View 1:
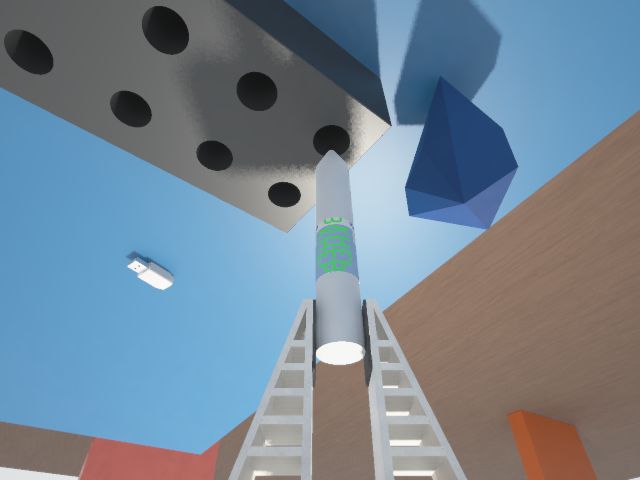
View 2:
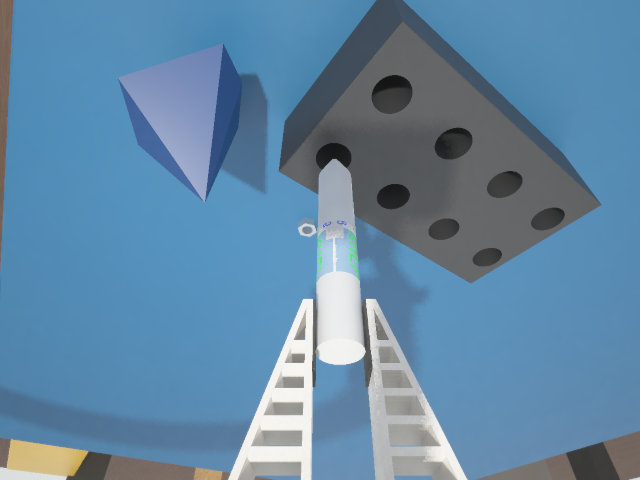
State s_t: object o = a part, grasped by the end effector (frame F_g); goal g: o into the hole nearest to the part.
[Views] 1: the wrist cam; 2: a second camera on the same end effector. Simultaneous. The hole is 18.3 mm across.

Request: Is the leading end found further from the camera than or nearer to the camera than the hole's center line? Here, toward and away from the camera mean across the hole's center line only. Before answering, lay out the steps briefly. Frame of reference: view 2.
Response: View 2: leading end at (334, 162), hole at (333, 158)
View 1: leading end at (331, 153), hole at (331, 141)
Let g be the gap along the axis, d the offset away from view 2's camera, and s the offset to the right in view 2
s ≈ 0.3 mm
In view 2 it looks 1.8 mm out along the axis: 0.57 g + 0.83 d = 1.8
In view 1 it looks 5.4 mm out along the axis: 0.53 g - 0.85 d + 0.01 s = 5.4
Solving: g = 6.5 mm, d = -2.3 mm
=> nearer
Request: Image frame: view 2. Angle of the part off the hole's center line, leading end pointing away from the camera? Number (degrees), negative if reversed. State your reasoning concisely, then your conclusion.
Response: If it were straight, the part would be seen about 35° from end-on
It's seen about 33° from end-on
Its rear end leans 35 - 33 = 2° nearer to the camera, so its leading end points further from the camera
=> 2
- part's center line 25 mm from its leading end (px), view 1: (332, 186)
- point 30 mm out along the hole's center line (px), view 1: (332, 179)
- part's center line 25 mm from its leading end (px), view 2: (335, 193)
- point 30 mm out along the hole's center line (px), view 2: (335, 196)
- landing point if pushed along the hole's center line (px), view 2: (334, 154)
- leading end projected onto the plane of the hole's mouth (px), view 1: (331, 145)
